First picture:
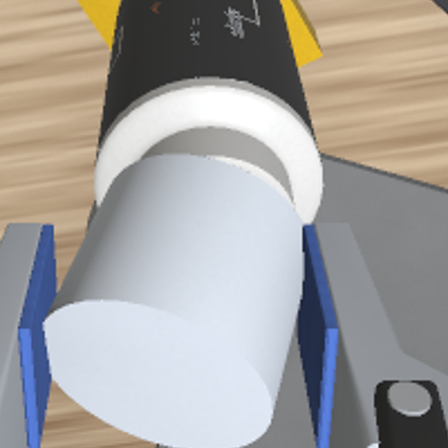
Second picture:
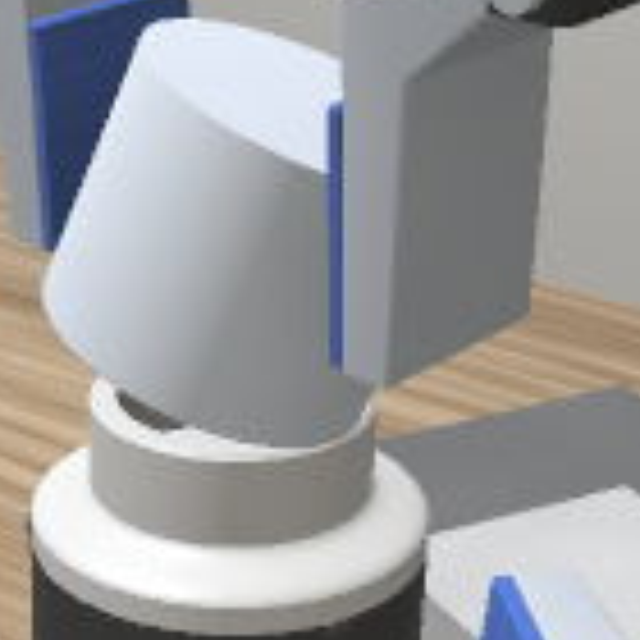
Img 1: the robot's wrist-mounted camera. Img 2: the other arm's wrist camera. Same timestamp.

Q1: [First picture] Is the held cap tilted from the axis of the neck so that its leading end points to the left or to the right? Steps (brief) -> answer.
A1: Leading end at [206, 230]
20 mm back along its center line: [167, 336]
If it were straight, that would be at [210, 319]
The difference has a component of 43.5 px to the left
At about 7.09 px/mm, that's 43.5 / 7.09 = 6.1 mm
Its back end leans asin(6.1 / 20) = 18° that way, so its leading end points to the right
Final answer: Right

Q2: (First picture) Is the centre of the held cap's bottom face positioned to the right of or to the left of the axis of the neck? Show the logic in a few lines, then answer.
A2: Leading end at [206, 230], neck at [210, 231]
Gap along the axis ≈ 6.8 mm
Pushed straight on, it lands at [205, 205]
Its miss has a component of 4.4 px to the left
Scale that way ≈ 6.01 px/mm
Offset = 4.4 / 6.01 = 0.7 mm
Final answer: Left

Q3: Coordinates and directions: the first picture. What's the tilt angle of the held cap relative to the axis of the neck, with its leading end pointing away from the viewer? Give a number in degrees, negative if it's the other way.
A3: -12

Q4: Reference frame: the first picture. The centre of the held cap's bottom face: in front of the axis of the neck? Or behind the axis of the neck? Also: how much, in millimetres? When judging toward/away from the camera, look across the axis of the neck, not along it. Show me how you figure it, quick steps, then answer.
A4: The first picture: leading end at [206, 230], neck at [210, 231]
The second picture: leading end at [203, 347], neck at [233, 391]
Let g be the gap along the axis, d the offset away from the first picture's camera, and s the offset to the right in the first picture
s ≈ -0.7 mm
In the first picture it looks -0.2 mm out along the axis: 0.61 g + 0.79 d = -0.2
In the second picture it looks 4.3 mm out along the axis: 0.91 g + 0.31 d + 0.28 s = 4.3
Solving: g = 6.8 mm, d = -5.5 mm
Final answer: In front, 5.5 mm
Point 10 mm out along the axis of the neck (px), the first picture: [212, 271]
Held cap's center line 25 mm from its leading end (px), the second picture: [301, 123]
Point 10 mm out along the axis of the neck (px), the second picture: [235, 299]
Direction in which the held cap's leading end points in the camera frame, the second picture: [-0.30, 0.85, 0.43]
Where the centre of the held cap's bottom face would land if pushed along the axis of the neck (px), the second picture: [202, 410]
